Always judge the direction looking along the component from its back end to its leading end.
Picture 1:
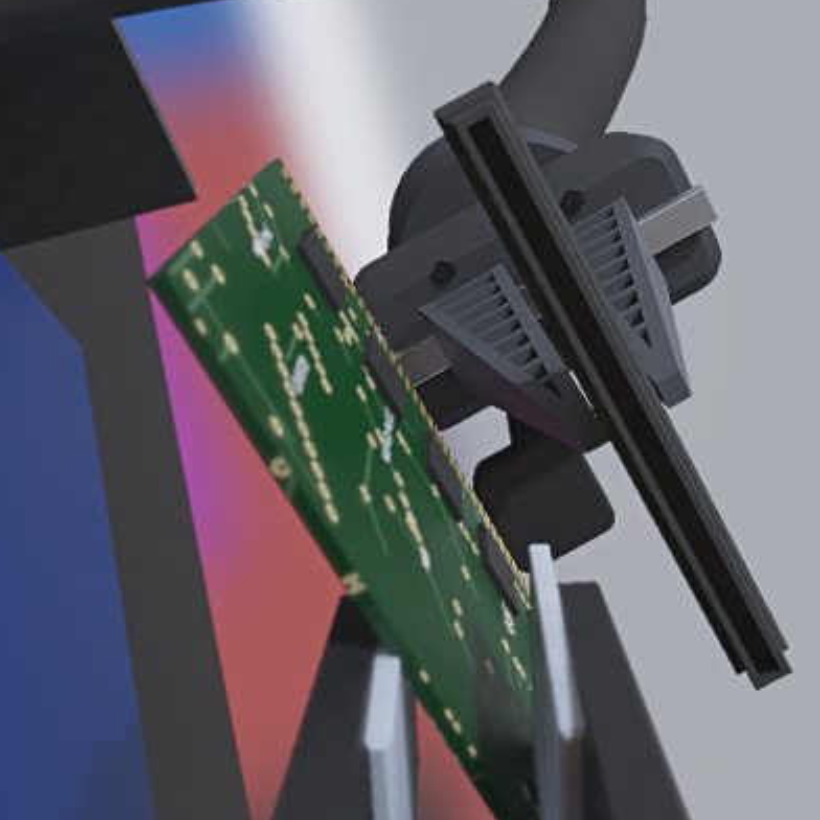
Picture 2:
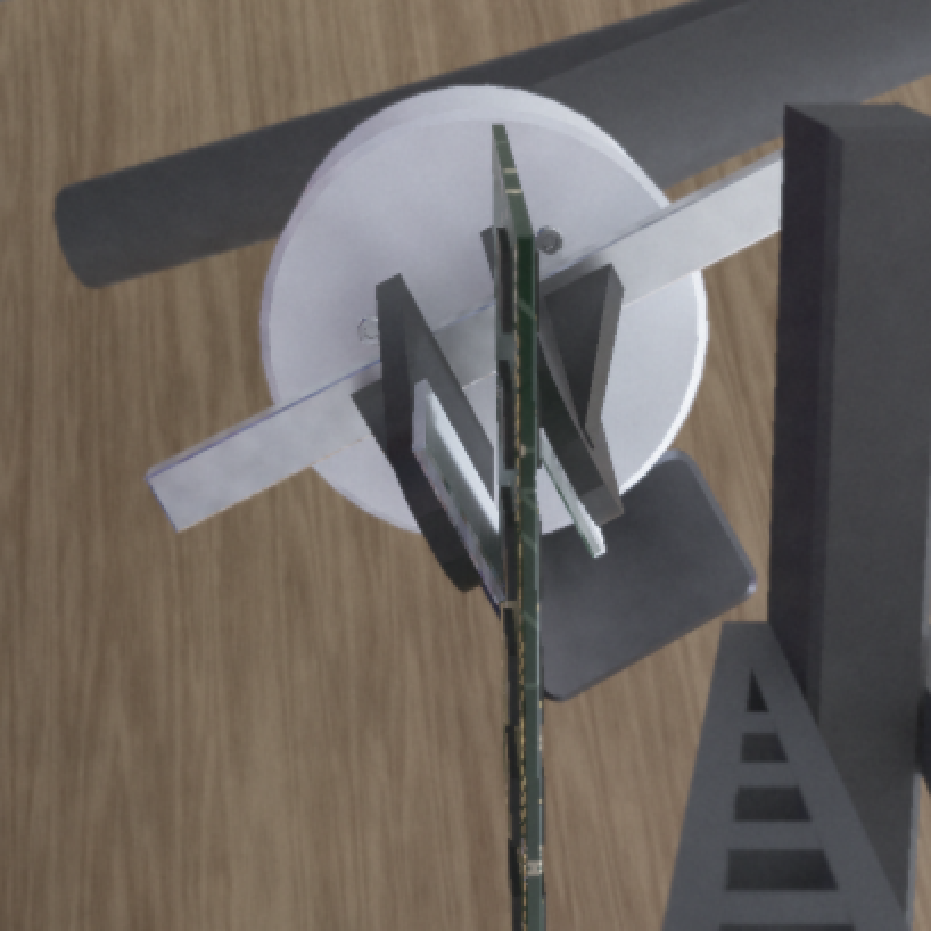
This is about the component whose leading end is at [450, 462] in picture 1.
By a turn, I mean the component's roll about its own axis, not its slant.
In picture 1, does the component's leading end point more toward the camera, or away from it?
away
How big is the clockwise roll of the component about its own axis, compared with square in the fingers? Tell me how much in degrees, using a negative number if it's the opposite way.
-26
